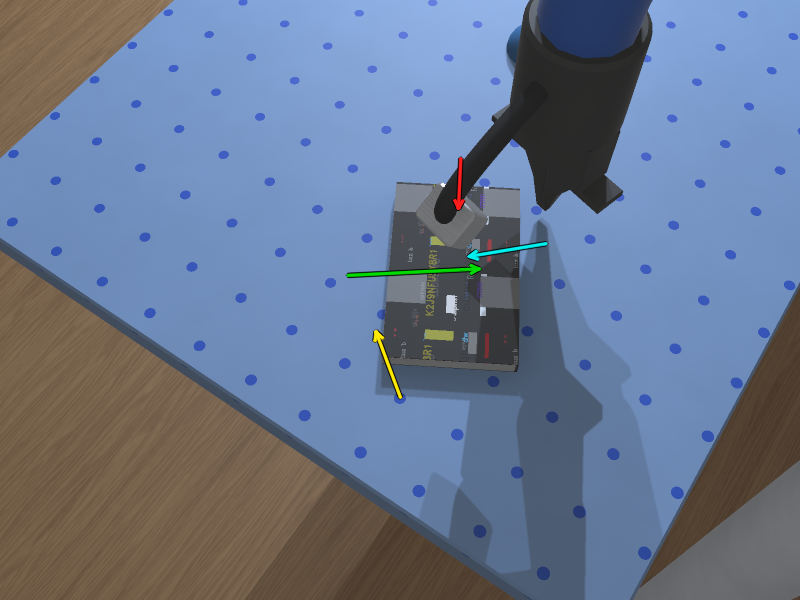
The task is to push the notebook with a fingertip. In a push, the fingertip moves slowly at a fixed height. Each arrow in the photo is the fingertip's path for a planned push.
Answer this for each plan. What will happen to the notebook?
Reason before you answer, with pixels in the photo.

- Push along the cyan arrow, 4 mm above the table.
Center of mass: [453, 272]
Path: [545, 243] to [469, 256]
Looking along the push, its line passes 12 mm right of the center of mass.
Pushing on the right turns it counterclockwise.
Answer: It slides, and turns counterclockwise by about 15° (seen from above).
